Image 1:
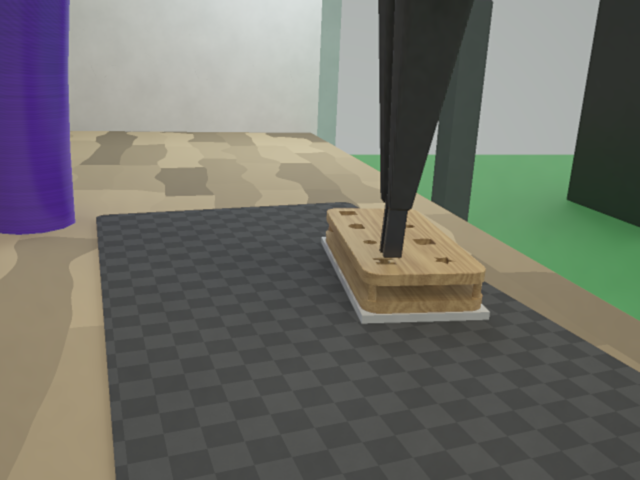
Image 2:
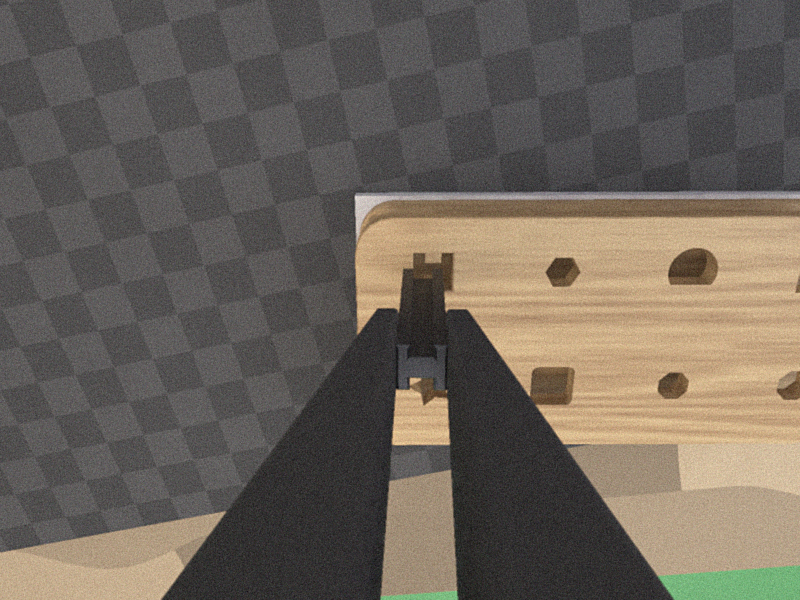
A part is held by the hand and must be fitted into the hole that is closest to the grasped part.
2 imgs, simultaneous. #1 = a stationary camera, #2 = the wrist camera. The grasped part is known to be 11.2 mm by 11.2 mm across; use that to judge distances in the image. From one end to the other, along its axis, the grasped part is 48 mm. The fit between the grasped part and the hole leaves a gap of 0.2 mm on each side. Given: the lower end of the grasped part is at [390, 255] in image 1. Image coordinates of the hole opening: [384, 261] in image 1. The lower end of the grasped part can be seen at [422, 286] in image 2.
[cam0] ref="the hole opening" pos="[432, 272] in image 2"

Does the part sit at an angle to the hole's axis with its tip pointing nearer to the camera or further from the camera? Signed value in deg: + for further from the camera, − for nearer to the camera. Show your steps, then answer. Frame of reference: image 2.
Tip at [422, 286]
30 mm back along its center line: [422, 332]
If it were straight, that would be at [427, 328]
The difference has a component of 4.0 px further from the camera
At about 3.79 px/mm, that's 4.0 / 3.79 = 1.1 mm
Its back end leans asin(1.1 / 30) = 2° that way, so its tip points nearer to the camera
=> -2
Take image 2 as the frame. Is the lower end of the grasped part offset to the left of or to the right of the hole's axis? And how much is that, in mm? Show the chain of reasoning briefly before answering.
Tip at [422, 286], hole at [432, 272]
Gap along the axis ≈ 4.9 mm
Pushed straight in, it lands at [422, 280]
Its miss has a component of 11.8 px to the left
Scale that way ≈ 3.41 px/mm
Offset = 11.8 / 3.41 = 3.5 mm
=> Left, 3.5 mm
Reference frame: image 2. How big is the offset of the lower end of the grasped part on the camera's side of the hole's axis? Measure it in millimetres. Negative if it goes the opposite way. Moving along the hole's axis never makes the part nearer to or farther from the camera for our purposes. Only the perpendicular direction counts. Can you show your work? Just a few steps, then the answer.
Image 2: tip at [422, 286], hole at [432, 272]
Image 1: tip at [390, 255], hole at [384, 261]
Let g be the gap along the axis, d the offset away from image 2's camera, and s the offset to the right in image 2
s ≈ -3.4 mm
In image 2 it looks 3.3 mm out along the axis: 0.32 g + 0.95 d + 0.03 s = 3.3
In image 1 it looks 3.9 mm out along the axis: 0.95 g + 0.13 d + 0.3 s = 3.9
Solving: g = 4.9 mm, d = 1.9 mm
=> -1.9
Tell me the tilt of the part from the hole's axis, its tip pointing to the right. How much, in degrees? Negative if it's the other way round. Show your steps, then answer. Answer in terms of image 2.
Tip at [422, 286]
30 mm back along its center line: [422, 332]
If it were straight, that would be at [427, 328]
The difference has a component of 5.4 px to the left
At about 4.14 px/mm, that's 5.4 / 4.14 = 1.3 mm
Its back end leans asin(1.3 / 30) = 2° that way, so its tip points to the right
=> 2
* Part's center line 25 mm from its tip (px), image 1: [395, 215]
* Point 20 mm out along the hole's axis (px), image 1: [386, 229]
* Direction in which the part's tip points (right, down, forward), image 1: [-0.09, 0.94, 0.33]
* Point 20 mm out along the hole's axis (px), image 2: [436, 296]
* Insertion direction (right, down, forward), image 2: [0.00, -0.36, 0.93]
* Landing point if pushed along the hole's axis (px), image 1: [389, 262]
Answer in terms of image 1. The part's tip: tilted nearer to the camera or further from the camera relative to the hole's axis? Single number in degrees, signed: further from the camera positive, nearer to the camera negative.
1
